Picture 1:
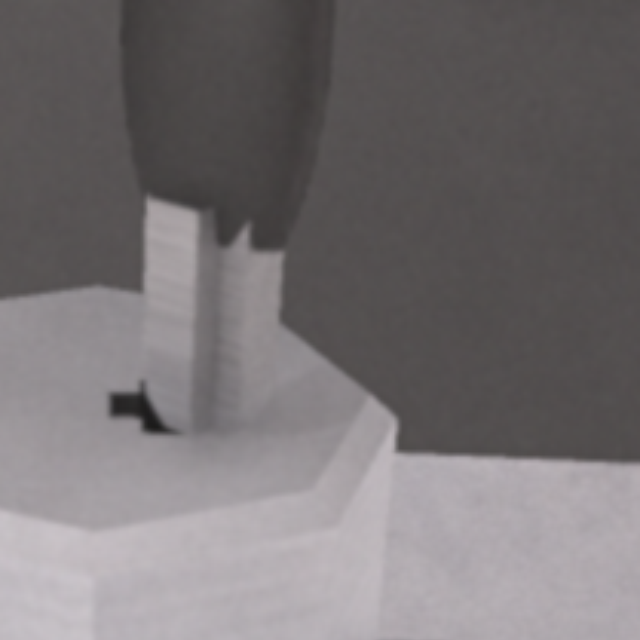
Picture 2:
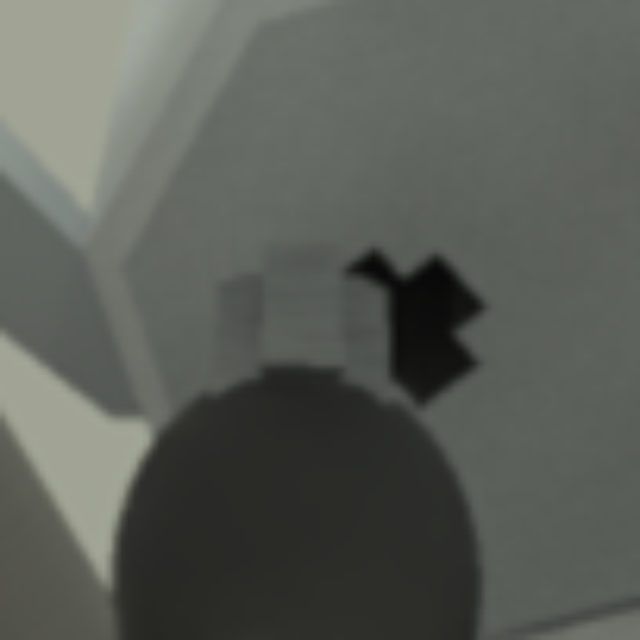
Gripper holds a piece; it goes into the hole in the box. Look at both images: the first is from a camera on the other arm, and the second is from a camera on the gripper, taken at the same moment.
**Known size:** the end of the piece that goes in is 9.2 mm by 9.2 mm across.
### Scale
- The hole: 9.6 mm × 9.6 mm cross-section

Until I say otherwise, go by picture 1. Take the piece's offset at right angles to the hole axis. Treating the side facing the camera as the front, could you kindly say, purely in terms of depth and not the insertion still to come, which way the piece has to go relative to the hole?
Toward the back
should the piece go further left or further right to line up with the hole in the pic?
further left
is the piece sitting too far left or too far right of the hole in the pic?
too far right
